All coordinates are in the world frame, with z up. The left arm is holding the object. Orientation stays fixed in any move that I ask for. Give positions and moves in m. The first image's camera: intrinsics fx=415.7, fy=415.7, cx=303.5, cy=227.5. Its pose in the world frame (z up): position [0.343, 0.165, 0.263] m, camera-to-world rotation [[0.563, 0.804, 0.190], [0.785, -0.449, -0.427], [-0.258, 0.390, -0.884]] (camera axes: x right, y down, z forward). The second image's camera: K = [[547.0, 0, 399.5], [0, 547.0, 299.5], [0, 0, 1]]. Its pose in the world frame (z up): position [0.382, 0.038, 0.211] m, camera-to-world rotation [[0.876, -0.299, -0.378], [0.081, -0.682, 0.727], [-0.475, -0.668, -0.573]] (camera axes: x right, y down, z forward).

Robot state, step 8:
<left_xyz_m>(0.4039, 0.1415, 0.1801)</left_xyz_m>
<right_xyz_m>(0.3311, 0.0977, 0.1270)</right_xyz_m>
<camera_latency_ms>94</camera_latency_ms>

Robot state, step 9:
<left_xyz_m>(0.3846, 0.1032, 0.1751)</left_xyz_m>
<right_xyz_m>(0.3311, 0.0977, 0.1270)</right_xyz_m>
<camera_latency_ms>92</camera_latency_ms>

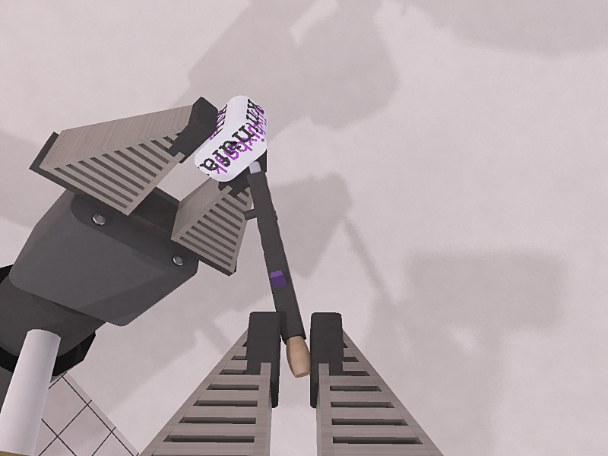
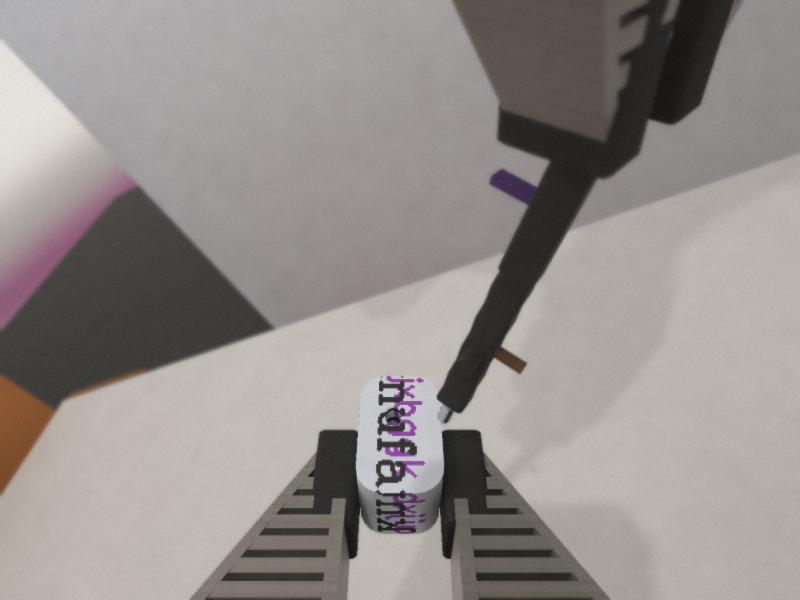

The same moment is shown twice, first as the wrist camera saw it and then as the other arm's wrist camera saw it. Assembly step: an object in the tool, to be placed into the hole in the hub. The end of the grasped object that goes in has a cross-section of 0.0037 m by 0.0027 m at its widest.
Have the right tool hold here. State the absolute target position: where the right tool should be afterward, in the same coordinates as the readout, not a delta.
(0.3311, 0.0977, 0.1270)
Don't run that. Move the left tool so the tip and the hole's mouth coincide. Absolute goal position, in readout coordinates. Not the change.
(0.3757, 0.1029, 0.1793)
